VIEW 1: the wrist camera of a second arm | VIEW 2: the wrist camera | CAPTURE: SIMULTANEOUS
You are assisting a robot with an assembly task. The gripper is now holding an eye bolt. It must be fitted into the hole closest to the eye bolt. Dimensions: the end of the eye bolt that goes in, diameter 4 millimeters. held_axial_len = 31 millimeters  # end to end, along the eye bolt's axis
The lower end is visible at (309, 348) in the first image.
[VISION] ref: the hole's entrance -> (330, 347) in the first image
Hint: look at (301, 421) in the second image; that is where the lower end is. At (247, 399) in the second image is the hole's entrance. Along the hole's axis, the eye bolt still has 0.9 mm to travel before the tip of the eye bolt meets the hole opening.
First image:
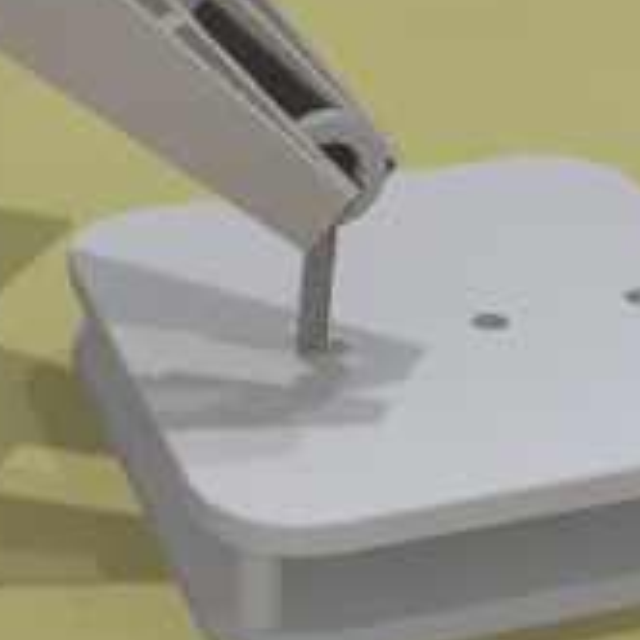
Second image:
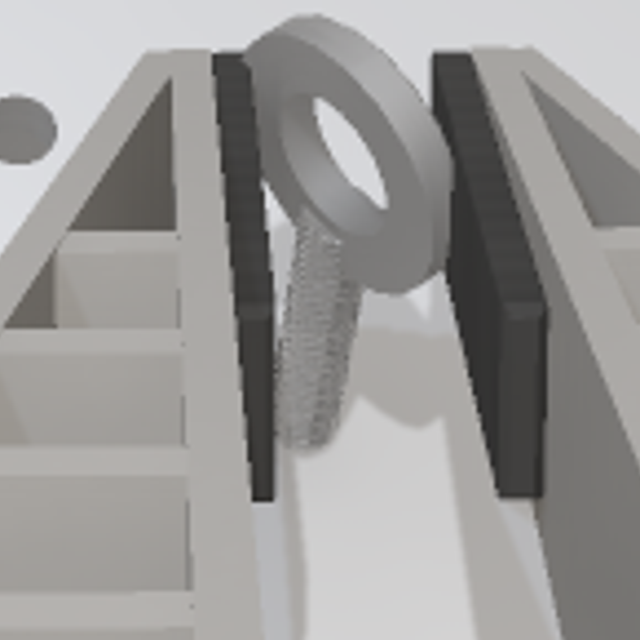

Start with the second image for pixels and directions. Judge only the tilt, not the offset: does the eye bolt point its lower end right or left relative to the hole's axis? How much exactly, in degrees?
3° right
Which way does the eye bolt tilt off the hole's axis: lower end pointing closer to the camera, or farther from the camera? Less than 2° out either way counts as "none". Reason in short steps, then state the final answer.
If it were straight, the eye bolt would be seen about 28° from end-on
It's seen about 34° from end-on
Its back end leans 34 - 28 = 6° farther from the camera, so its lower end points closer to the camera
Answer: Closer
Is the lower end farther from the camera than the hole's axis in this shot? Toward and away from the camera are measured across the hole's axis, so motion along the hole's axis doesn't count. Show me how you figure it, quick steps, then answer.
The second image: lower end at (301, 421), hole at (247, 399)
The first image: lower end at (309, 348), hole at (330, 347)
Let g be the gap along the axis, d the offset away from the second image's camera, and s the offset to the right in the second image
s ≈ 3.2 mm
In the second image it looks -0.3 mm out along the axis: 0.47 g + 0.88 d - 0.02 s = -0.3
In the first image it looks -0.2 mm out along the axis: 0.9 g - 0.26 d - 0.36 s = -0.2
Solving: g = 0.8 mm, d = -0.7 mm
Answer: No
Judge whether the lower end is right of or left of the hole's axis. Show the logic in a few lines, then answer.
Lower end at (301, 421), hole at (247, 399)
Gap along the axis ≈ 0.9 mm
Pushed straight in, it lands at (299, 428)
Its miss has a component of 57.5 px right
Scale that way ≈ 18.11 px/mm
Offset = 57.5 / 18.11 = 3.2 mm
Answer: Right
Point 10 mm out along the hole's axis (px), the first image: (328, 272)
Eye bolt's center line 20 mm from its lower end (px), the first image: (325, 198)
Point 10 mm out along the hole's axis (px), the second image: (270, 312)
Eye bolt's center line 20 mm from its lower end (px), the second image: (341, 199)
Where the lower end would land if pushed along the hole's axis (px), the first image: (310, 355)
